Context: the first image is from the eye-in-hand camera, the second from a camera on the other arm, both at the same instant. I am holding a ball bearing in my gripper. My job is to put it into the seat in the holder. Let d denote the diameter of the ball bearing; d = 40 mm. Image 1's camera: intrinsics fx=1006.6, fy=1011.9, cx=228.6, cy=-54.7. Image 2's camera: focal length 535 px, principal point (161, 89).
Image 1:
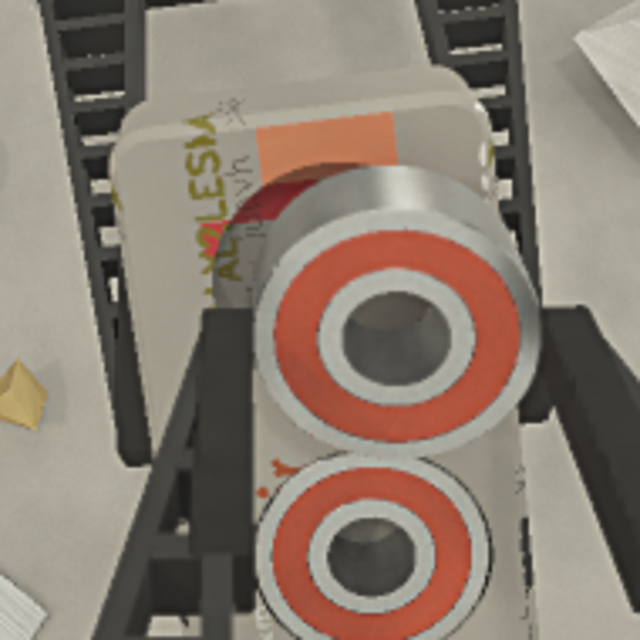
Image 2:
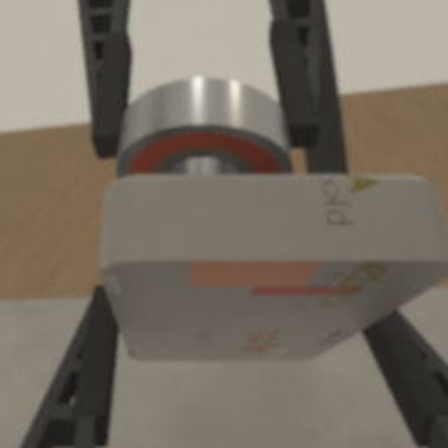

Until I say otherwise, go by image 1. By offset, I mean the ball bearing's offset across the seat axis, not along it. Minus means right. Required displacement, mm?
7 mm
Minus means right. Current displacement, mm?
-7 mm
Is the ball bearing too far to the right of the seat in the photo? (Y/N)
Y
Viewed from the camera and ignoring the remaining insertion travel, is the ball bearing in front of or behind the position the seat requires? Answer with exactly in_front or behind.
in_front
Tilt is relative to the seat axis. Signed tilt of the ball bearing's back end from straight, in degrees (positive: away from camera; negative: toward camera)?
+5°
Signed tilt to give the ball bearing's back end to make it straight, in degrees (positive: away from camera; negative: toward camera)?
-5°
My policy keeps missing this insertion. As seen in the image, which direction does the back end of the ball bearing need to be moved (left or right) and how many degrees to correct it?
Right, 3 degrees
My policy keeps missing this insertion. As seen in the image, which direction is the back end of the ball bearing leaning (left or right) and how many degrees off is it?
Left, 3 degrees
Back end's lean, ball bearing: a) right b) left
b
